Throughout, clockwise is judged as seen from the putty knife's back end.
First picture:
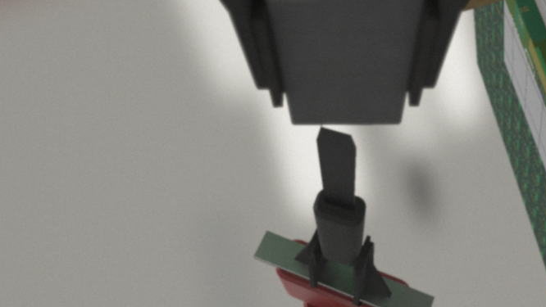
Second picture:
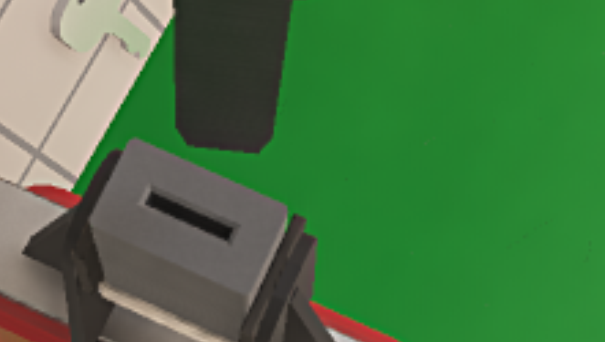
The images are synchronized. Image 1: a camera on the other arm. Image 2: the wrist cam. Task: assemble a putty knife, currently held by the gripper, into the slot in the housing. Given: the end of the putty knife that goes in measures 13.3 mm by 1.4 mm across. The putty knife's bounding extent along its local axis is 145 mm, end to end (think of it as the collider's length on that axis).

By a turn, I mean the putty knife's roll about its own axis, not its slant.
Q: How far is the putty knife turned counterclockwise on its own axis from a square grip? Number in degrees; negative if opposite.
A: -4

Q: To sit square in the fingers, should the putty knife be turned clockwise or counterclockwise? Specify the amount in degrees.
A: 4 degrees counterclockwise
